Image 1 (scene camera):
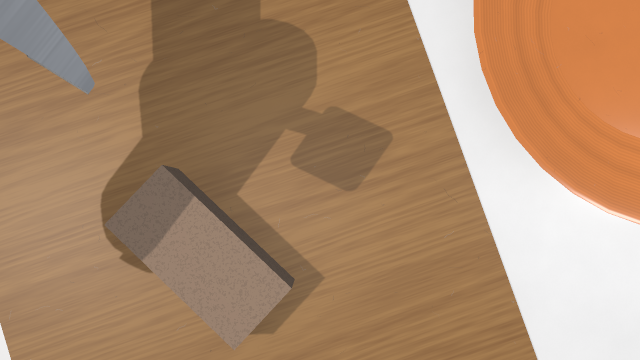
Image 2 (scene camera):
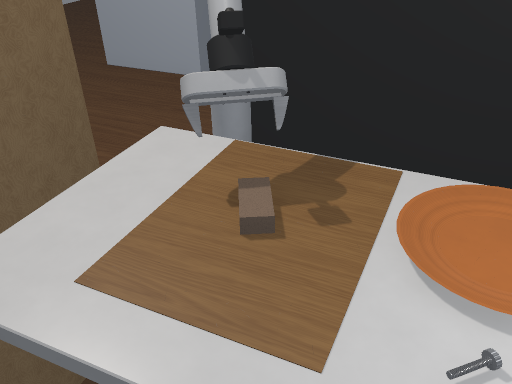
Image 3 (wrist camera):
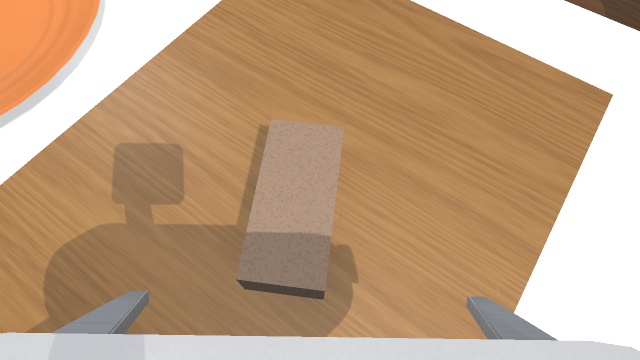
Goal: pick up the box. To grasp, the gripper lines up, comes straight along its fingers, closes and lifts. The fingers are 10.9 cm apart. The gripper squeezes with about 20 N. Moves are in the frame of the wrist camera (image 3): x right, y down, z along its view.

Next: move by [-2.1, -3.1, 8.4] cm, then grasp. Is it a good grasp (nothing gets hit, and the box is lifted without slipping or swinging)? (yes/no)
no

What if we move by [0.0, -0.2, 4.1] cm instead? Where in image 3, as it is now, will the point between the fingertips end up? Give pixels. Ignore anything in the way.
[311, 264]

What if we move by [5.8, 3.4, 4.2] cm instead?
[437, 344]

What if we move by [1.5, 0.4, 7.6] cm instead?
[340, 261]
